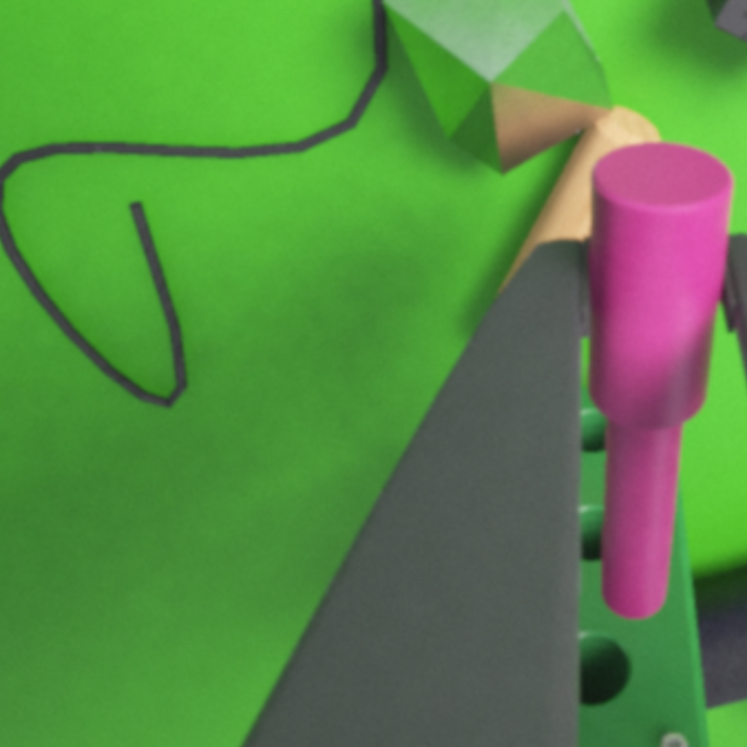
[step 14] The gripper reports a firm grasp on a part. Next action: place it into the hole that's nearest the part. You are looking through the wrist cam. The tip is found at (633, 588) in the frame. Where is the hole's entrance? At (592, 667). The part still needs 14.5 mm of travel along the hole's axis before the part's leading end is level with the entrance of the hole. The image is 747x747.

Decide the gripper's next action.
Swing the part's tail end 3° left, pivoting on its tip. Shift the part 6.9 mm left and 3.9 mm toward the camera. Then guide it straight in.
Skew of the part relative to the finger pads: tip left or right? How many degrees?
Left, 3°
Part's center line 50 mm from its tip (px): (650, 340)
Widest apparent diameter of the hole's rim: 72 px
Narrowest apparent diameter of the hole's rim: 69 px
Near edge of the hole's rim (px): (593, 703)
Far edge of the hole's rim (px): (592, 633)
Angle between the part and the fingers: 90°
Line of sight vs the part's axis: 34°
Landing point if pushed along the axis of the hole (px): (634, 641)
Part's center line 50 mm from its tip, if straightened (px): (629, 341)
